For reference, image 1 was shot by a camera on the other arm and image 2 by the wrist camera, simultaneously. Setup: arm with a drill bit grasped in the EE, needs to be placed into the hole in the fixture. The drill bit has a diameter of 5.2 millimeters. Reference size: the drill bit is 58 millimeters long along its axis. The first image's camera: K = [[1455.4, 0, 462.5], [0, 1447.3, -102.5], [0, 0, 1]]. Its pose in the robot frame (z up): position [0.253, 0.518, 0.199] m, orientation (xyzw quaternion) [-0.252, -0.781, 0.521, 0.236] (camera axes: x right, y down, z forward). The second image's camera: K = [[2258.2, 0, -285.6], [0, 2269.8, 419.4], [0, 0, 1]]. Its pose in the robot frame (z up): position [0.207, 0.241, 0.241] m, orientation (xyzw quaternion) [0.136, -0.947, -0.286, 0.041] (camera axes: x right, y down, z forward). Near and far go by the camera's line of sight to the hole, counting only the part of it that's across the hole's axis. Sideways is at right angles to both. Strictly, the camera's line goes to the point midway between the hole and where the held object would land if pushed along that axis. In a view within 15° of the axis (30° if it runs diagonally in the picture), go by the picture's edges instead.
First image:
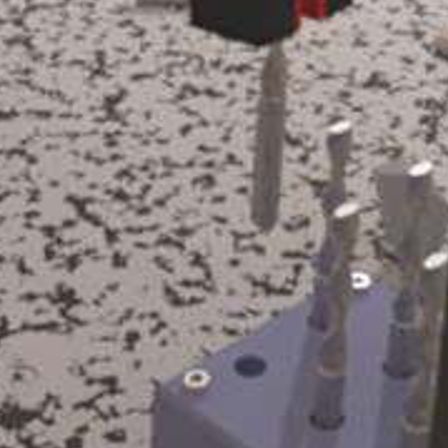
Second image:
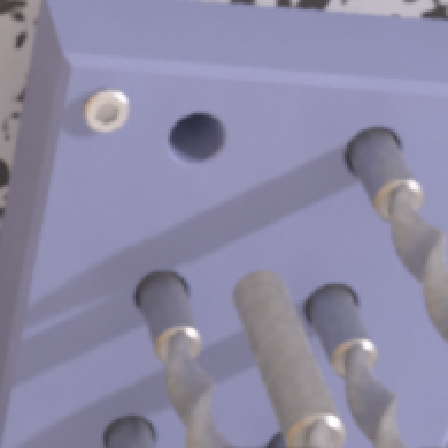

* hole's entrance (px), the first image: [250, 366]
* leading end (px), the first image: [263, 221]
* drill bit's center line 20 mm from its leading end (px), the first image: [270, 123]
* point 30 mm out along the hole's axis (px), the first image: [259, 229]
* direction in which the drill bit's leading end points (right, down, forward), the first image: [-0.11, 0.93, 0.35]
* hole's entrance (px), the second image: [196, 139]
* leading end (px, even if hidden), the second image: [257, 290]
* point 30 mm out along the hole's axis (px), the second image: [250, 277]
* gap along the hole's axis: 32 mm
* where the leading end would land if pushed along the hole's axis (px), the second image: [200, 143]
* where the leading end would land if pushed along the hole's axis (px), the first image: [253, 365]
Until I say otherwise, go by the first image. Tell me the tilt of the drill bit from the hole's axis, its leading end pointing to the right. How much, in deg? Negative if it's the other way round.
0
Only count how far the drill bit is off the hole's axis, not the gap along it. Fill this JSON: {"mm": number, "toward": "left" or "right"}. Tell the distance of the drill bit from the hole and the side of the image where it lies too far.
{"mm": 1, "toward": "right"}
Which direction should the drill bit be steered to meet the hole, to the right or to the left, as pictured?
It should be steered to the left.
